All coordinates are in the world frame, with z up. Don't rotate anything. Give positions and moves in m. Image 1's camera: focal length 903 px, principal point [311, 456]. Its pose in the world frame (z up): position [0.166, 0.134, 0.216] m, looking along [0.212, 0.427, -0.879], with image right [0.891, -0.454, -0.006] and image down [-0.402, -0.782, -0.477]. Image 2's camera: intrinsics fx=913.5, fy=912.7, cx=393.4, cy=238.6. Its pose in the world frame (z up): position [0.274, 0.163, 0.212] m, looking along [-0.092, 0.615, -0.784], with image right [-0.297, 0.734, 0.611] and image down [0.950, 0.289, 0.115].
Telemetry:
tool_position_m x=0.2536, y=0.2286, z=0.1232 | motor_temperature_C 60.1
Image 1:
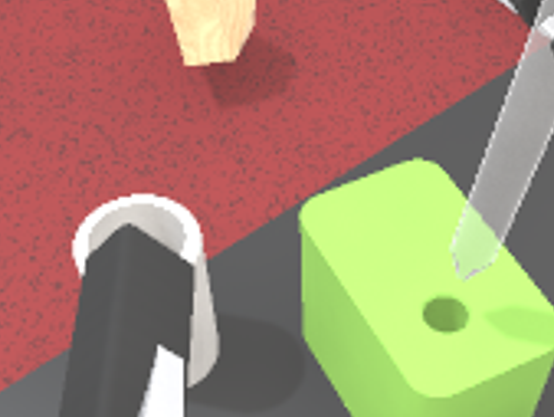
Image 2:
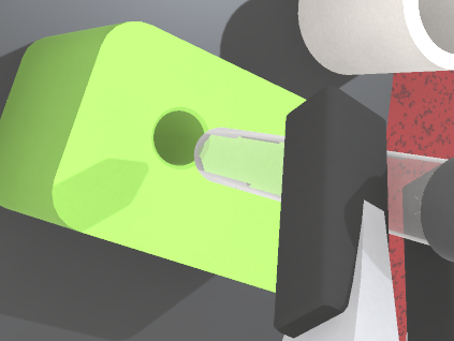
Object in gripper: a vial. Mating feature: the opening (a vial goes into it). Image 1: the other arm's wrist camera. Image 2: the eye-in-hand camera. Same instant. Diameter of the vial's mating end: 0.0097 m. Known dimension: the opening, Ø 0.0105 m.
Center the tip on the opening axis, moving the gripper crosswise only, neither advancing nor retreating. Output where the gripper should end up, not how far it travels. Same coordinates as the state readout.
x=0.2513, y=0.2289, z=0.1232
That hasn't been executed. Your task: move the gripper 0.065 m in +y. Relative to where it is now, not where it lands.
x=0.0000, y=0.0650, z=0.0000
